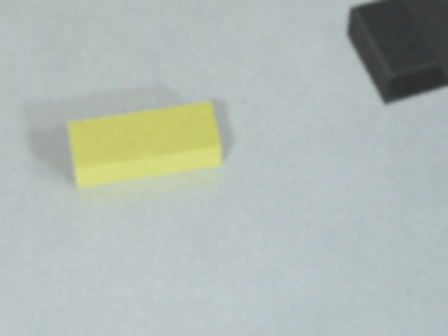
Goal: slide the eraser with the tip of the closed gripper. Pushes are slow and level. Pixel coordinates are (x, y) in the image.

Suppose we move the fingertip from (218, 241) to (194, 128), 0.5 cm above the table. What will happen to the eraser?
It slides, and turns counterclockwise by about 30° (seen from above).
